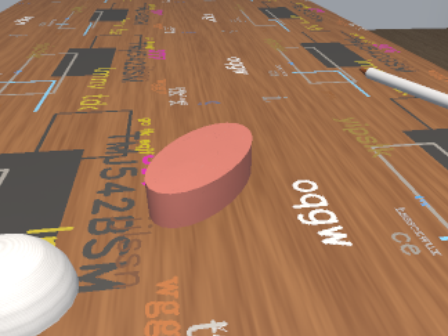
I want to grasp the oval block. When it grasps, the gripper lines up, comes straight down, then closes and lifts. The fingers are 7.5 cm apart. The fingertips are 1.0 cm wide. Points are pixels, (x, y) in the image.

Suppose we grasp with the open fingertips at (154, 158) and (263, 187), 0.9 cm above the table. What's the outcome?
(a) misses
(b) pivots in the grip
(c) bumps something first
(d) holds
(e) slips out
d
